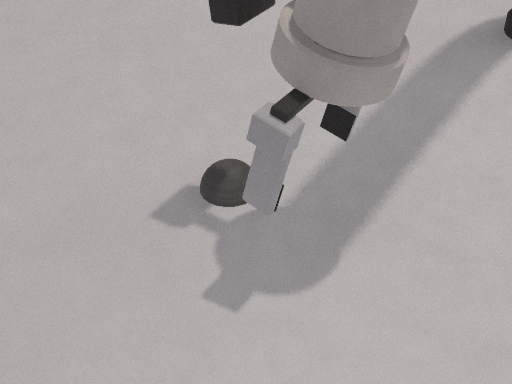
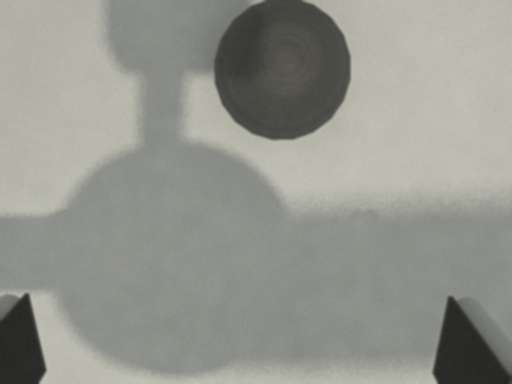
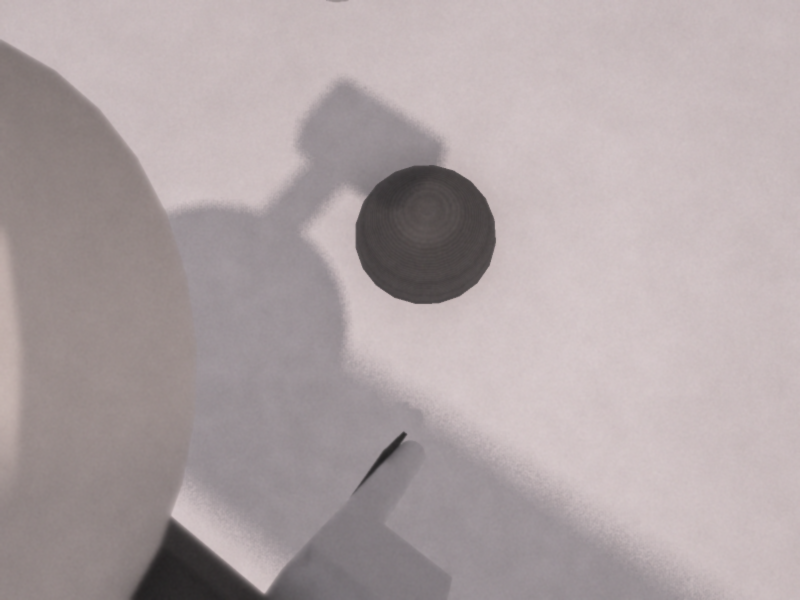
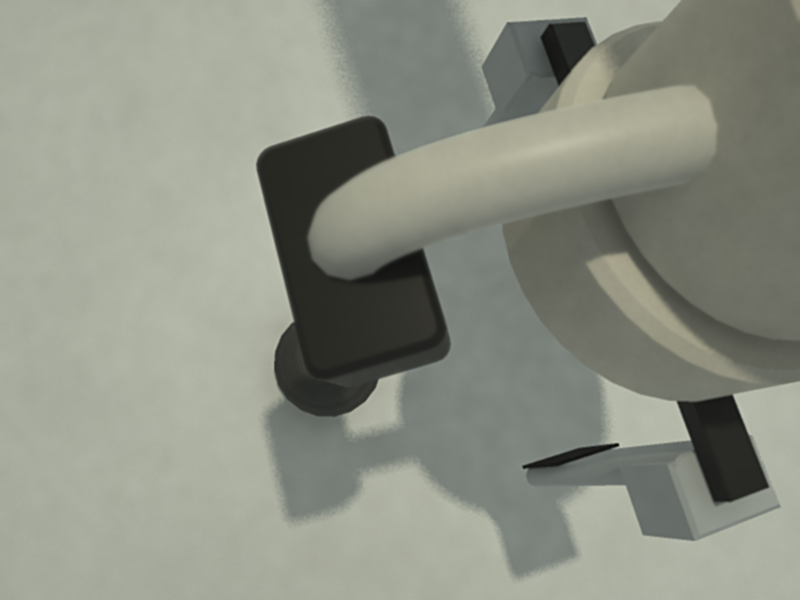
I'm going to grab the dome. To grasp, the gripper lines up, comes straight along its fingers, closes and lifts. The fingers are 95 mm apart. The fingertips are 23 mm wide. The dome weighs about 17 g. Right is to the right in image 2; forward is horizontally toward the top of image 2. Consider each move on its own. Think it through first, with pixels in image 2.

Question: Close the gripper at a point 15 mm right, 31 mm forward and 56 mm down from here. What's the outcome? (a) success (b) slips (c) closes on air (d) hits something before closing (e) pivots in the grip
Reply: Open fingertips: [155, 181] and [417, 182]
Their height above the table: -1 mm
Way in: a finger hits the table at [418, 214].
Answer: d

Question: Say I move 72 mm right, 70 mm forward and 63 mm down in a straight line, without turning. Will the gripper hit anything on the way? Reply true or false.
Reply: Path of the gripper's tip: [239, 334] to [442, 74]
Height above the table: 55 mm to -7 mm
After 80 mm, a finger hits the dome at [246, 101].
Answer: true
